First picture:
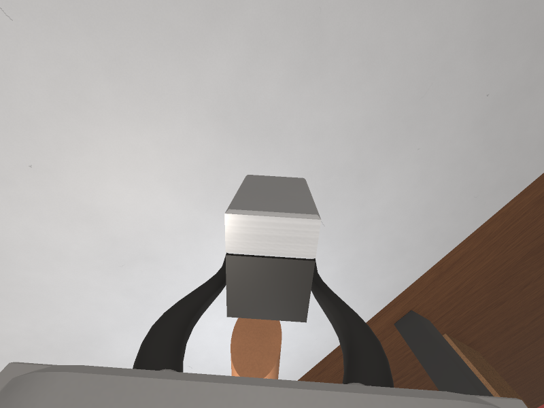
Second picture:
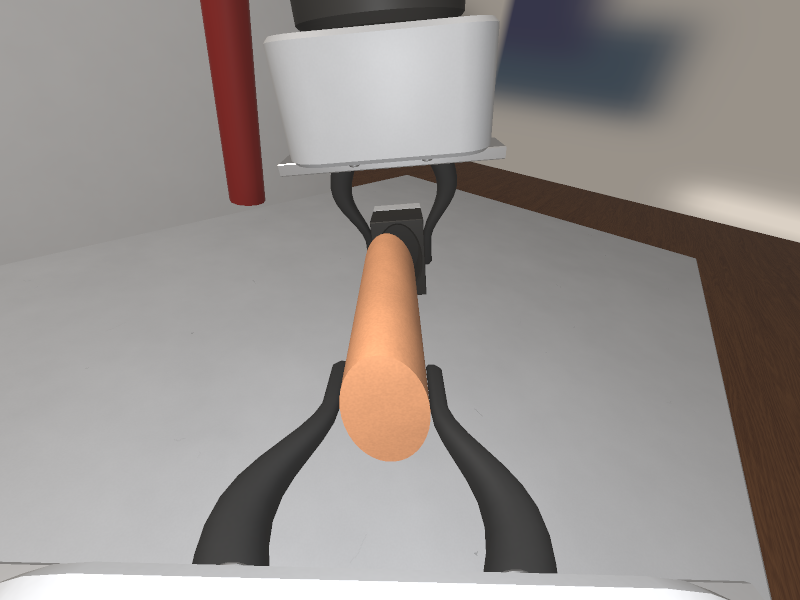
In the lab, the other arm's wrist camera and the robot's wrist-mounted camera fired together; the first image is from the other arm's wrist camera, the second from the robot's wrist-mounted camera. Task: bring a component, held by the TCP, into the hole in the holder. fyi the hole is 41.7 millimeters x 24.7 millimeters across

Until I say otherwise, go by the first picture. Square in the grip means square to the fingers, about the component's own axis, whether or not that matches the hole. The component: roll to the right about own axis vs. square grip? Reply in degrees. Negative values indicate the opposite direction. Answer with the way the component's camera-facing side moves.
-9
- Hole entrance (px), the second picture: [399, 260]
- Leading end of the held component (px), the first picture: [256, 335]
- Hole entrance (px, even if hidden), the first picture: [269, 279]
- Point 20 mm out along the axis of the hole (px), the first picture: [267, 312]

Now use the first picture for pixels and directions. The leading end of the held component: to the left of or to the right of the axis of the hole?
Left

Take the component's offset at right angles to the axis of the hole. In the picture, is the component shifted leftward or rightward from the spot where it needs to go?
It's shifted leftward.

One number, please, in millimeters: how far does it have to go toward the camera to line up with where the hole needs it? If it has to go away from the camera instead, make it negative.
-4.9 mm

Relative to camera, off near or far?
Near
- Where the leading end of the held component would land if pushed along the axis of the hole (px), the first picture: [259, 286]
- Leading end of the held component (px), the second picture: [390, 273]
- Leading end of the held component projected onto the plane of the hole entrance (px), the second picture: [391, 252]
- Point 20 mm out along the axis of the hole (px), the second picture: [399, 274]
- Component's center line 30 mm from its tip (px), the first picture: [255, 373]
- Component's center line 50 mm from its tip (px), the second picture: [388, 332]

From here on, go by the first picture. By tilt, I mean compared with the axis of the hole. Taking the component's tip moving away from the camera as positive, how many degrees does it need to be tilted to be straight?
3°

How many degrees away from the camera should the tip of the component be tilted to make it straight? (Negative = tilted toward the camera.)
3°
